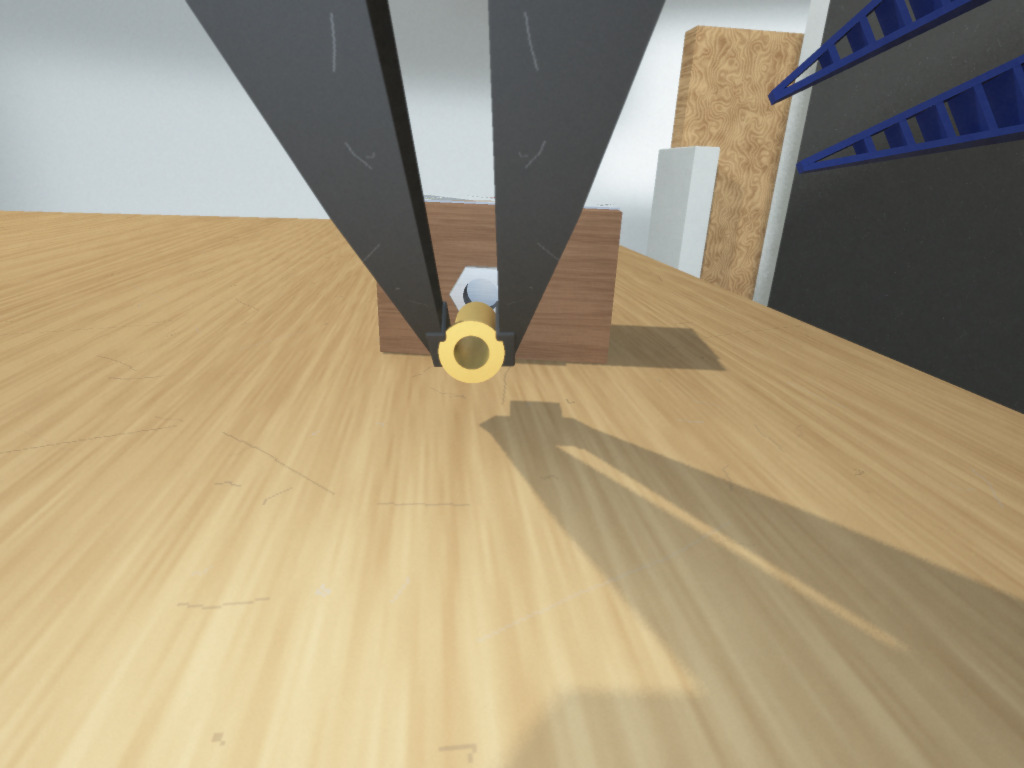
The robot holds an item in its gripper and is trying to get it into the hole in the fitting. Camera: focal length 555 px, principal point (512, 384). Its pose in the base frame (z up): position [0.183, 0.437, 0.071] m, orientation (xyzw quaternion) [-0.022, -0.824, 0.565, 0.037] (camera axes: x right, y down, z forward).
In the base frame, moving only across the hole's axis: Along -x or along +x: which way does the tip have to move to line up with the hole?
+x

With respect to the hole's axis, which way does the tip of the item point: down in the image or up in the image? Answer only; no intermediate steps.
up

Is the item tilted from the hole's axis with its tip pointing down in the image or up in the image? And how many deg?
1.7 deg up

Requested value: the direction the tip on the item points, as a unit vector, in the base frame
[-0.07, -1.00, 0.03]

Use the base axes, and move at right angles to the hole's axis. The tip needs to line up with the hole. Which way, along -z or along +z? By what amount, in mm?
0 mm

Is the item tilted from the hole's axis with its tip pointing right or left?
left

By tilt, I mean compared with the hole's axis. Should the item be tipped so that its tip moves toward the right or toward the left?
Its tip should move toward the right.

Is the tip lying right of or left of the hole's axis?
right

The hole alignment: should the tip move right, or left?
left

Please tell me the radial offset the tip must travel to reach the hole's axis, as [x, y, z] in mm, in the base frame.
[2.8, -0.4, 0.0]

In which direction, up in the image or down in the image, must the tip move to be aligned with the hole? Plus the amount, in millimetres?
0 mm
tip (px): (476, 321)
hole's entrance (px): (480, 296)
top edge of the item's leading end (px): (476, 301)
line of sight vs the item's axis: 16.6 deg
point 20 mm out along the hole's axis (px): (474, 308)
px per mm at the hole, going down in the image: 2.6
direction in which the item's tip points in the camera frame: [-0.01, -0.39, 0.92]

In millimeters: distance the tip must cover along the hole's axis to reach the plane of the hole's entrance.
Unclear when looking along the axis: about 26 to 48 mm. A look from the side would settle it.
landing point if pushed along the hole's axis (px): (488, 296)
